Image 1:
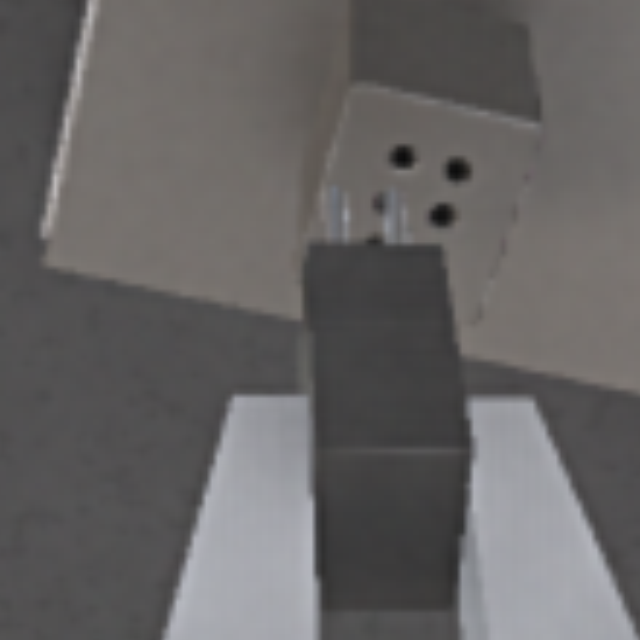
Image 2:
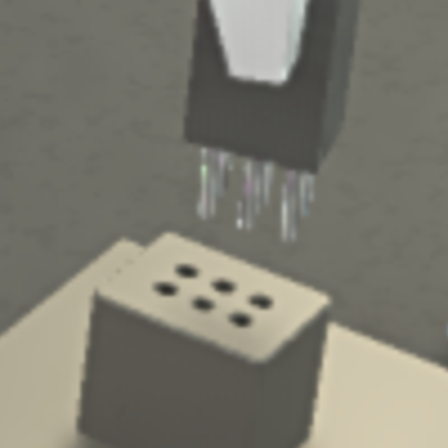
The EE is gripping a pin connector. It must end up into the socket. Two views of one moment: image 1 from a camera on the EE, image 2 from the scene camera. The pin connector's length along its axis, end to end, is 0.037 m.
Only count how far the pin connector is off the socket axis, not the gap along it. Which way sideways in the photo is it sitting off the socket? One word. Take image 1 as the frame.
left

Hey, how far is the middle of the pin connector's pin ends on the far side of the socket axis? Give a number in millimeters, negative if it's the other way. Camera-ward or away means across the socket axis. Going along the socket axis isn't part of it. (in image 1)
-2

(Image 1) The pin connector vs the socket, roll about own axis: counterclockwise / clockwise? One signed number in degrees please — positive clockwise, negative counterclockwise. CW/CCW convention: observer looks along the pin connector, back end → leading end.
-12

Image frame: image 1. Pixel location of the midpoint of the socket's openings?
x=416, y=211

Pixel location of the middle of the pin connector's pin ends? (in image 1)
x=360, y=245

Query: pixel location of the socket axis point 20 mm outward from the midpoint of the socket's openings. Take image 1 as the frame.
x=419, y=341

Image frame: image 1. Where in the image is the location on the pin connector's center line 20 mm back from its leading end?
x=374, y=388

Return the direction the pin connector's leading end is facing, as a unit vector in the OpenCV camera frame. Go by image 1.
[-0.01, -0.60, 0.80]

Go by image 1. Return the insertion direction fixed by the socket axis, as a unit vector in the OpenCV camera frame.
[0.06, -0.60, 0.80]

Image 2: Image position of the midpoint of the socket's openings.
x=213, y=294

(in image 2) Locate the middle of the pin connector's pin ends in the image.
x=252, y=213

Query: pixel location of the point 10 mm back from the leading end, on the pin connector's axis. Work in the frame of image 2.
x=261, y=143

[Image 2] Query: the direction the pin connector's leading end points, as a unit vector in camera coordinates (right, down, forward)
[-0.09, 0.82, 0.56]

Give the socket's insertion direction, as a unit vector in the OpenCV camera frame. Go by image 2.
[-0.11, 0.85, 0.51]

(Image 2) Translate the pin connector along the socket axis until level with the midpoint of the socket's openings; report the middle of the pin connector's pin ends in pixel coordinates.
x=243, y=278

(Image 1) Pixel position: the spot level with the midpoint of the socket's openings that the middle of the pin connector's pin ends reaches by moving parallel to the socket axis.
x=361, y=189
